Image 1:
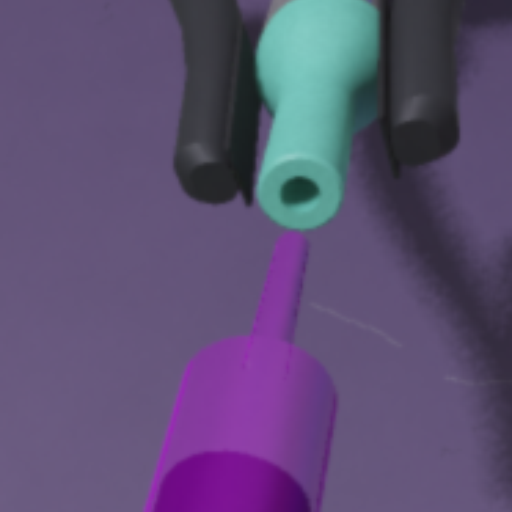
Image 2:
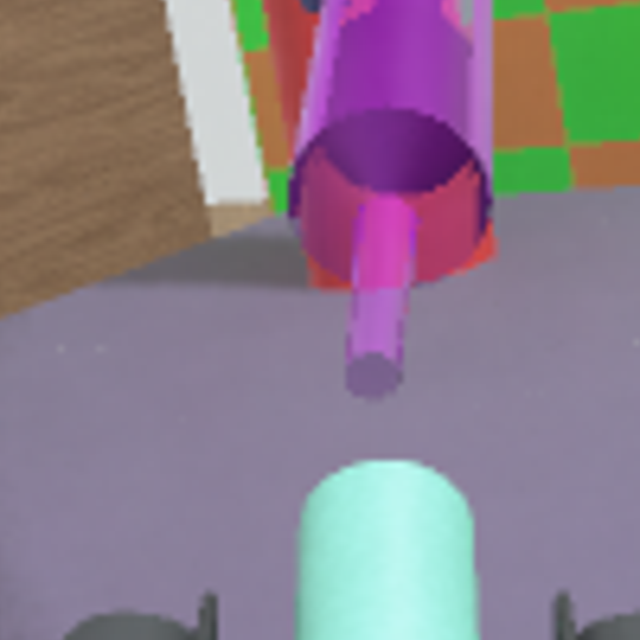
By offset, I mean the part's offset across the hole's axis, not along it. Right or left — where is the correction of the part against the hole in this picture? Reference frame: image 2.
Right
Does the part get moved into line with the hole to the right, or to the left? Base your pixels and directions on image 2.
right
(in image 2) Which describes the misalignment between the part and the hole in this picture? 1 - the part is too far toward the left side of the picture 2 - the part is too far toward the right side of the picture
1
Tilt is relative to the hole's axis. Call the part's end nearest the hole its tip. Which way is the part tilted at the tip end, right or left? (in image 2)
Left
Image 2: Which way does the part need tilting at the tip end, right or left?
Right
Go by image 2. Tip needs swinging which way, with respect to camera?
Away from the camera.
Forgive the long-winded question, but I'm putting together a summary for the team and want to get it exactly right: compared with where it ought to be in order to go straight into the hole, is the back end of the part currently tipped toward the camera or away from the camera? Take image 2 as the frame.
Away
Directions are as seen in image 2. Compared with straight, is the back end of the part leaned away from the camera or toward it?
Away from the camera
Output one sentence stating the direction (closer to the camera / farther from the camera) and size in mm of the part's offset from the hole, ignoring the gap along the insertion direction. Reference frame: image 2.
The part is 1.0 mm closer to the camera.
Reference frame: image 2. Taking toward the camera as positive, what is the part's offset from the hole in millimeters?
1.0 mm
